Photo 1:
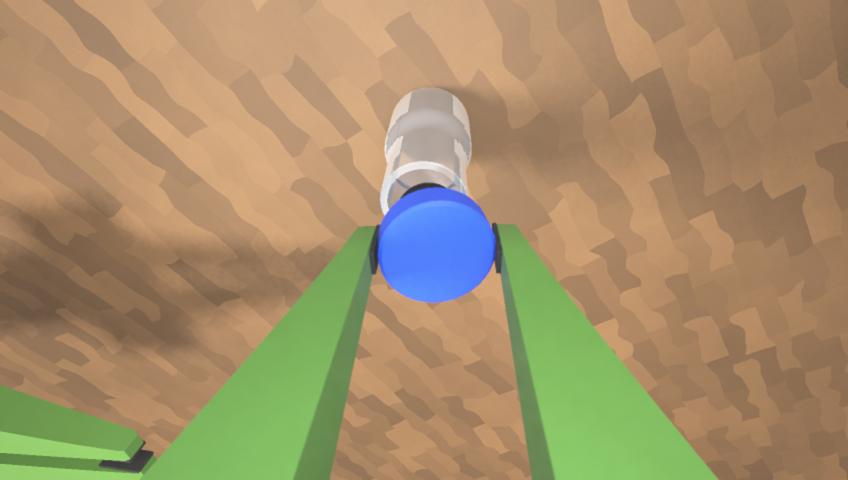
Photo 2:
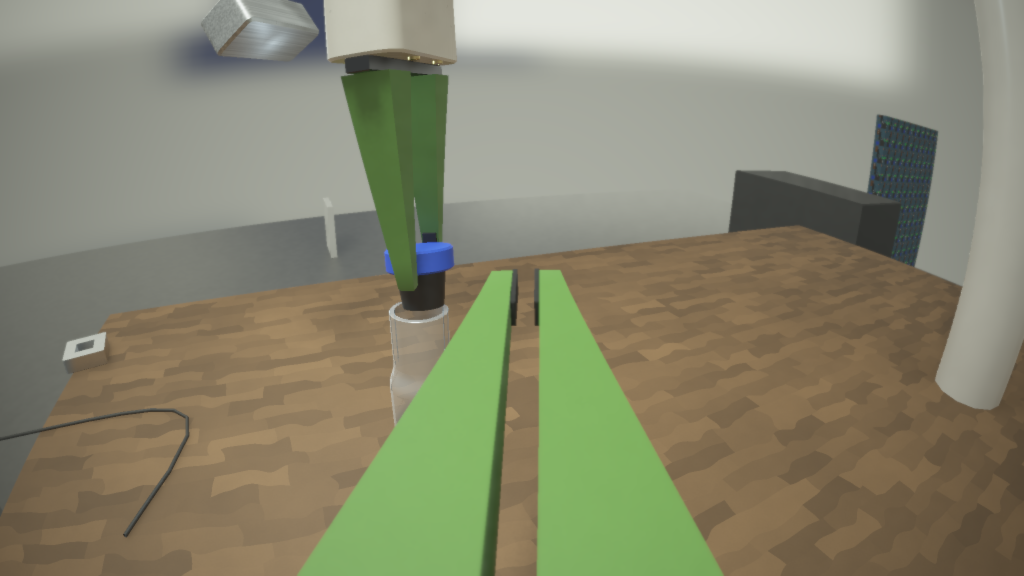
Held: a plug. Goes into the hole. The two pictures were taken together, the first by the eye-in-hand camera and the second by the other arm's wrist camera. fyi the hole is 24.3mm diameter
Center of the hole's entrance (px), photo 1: (423, 202)
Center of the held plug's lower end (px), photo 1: (427, 211)
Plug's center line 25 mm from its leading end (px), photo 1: (436, 250)
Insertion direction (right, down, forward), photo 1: [0.04, -0.58, 0.82]
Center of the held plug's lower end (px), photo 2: (423, 305)
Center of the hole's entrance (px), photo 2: (418, 309)
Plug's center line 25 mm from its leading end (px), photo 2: (419, 254)
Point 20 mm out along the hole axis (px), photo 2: (416, 270)
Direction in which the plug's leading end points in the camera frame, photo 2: [0.05, 0.97, 0.22]
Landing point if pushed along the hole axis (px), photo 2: (423, 309)
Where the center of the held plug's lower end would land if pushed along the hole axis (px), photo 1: (427, 208)
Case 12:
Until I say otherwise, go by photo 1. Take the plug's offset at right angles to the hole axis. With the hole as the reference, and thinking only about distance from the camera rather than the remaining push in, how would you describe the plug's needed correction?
Closer to the camera
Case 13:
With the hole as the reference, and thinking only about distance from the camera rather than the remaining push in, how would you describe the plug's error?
Further from the camera than the target
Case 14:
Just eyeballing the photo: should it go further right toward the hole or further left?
It should go further left.
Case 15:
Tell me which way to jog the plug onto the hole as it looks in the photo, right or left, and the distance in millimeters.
Left, 1.4 millimeters
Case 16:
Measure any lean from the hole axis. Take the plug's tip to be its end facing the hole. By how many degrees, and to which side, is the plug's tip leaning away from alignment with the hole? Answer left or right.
7 degrees, left
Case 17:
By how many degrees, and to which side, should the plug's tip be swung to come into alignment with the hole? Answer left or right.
7 degrees, right
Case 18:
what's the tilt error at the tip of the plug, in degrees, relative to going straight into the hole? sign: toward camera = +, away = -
-6°
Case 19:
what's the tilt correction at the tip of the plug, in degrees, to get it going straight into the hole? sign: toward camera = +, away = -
+6°
